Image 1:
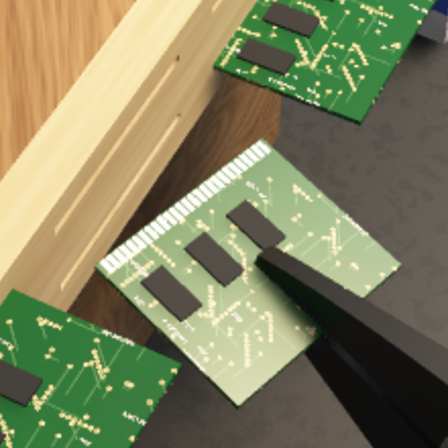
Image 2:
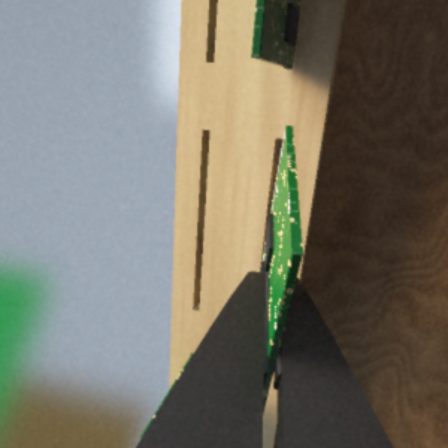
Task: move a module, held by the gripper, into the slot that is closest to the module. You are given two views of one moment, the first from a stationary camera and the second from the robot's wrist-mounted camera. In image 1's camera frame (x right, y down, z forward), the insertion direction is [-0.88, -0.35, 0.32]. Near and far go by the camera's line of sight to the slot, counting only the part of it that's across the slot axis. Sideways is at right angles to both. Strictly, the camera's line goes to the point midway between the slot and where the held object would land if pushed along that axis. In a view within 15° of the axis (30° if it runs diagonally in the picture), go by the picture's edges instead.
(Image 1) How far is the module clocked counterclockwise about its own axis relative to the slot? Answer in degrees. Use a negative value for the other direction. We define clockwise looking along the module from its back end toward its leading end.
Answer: -3
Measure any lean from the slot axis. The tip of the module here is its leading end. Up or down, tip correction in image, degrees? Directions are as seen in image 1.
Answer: Down 20°
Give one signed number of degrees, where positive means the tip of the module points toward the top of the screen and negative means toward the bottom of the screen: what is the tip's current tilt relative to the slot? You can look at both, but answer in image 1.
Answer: 20
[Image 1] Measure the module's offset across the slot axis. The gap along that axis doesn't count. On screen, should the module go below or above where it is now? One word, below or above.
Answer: below
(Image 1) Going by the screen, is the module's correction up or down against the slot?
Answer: The correction is down on the screen.
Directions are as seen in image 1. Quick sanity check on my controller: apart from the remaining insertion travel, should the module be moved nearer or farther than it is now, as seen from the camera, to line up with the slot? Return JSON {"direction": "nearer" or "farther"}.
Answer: {"direction": "nearer"}
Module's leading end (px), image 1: [180, 200]
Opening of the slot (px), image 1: [123, 197]
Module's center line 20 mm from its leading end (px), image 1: [241, 258]
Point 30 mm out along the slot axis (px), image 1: [239, 245]
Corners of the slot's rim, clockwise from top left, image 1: [180, 112], [180, 118], [62, 289], [61, 283]
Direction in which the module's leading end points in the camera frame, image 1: [-0.70, -0.64, 0.31]
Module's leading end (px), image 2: [270, 229]
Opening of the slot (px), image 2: [267, 238]
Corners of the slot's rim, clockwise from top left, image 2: [275, 138], [283, 139], [260, 323], [253, 321]
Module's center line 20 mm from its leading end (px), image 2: [269, 281]
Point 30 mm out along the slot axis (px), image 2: [243, 279]
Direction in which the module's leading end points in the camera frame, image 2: [0.07, -0.64, 0.77]
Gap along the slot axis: 11.3 mm
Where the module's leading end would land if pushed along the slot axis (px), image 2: [277, 218]
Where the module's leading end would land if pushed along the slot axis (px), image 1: [137, 183]
